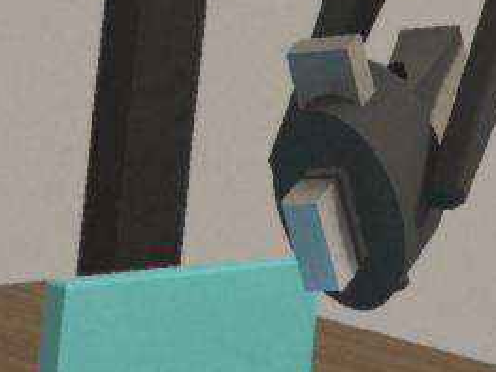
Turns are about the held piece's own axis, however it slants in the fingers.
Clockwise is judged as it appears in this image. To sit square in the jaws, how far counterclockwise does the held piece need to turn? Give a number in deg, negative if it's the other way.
-12
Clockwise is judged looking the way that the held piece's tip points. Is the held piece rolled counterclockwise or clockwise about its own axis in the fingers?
clockwise
